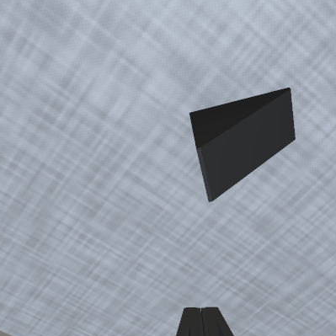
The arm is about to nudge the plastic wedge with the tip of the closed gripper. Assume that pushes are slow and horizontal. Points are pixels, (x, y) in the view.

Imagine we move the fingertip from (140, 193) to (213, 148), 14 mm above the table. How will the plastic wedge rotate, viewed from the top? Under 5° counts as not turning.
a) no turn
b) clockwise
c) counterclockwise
a

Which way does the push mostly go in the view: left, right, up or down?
right
